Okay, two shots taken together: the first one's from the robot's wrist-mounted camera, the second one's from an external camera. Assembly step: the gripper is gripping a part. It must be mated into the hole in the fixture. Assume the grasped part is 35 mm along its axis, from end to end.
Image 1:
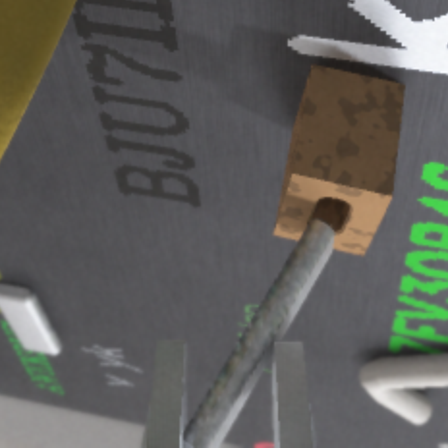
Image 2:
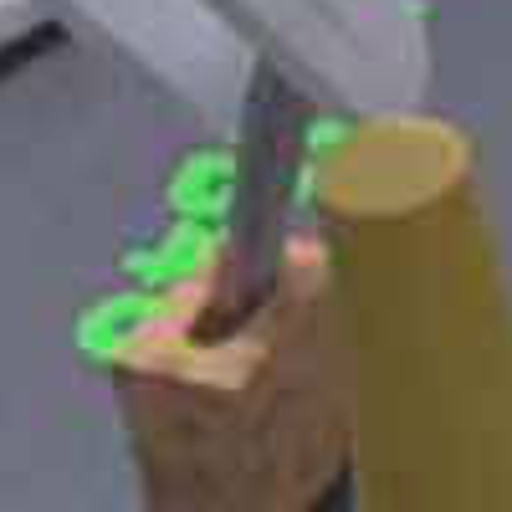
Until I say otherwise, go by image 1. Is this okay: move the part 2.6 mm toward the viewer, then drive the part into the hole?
Not yet. Tilt the part's back end 20 degrees to the right and 4 degrees toward the viewer, pivoting on its tip. Roll it 6 degrees clockwise, as seen from its back end. Then make that move, and slide it straight in.
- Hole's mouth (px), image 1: [329, 216]
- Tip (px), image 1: [323, 232]
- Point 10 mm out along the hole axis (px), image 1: [319, 284]
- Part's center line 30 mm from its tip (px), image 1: [211, 422]
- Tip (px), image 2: [245, 277]
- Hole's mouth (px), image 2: [231, 305]
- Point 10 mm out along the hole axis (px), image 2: [207, 216]
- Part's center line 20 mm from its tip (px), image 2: [279, 108]
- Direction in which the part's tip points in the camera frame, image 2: [-0.27, 0.68, 0.69]
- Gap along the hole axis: 1.3 mm
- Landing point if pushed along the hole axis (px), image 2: [248, 288]
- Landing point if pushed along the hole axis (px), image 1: [325, 224]
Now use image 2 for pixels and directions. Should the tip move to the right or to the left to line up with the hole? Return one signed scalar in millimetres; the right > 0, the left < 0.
-1.9
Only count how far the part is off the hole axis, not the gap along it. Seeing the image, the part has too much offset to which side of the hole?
The right
